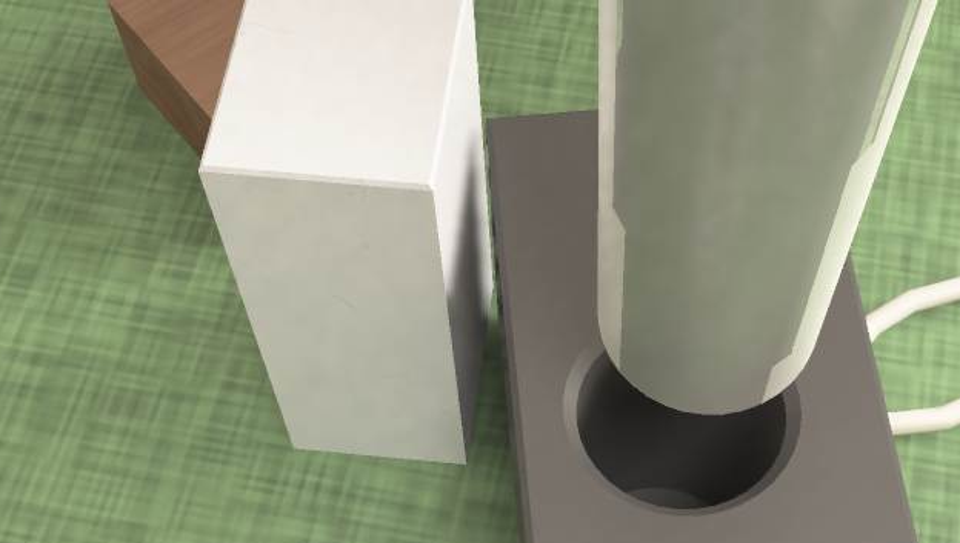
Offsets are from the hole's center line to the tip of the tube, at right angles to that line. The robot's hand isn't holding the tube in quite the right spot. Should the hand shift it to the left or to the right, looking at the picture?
It should shift it to the left.
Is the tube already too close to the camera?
No
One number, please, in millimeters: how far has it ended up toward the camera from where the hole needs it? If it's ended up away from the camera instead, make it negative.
-1.2 mm
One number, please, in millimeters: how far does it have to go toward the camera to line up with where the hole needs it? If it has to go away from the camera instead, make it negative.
+1.2 mm
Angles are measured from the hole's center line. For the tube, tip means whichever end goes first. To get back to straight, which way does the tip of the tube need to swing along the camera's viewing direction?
Toward the camera
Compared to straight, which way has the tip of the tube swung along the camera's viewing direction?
Away from the camera
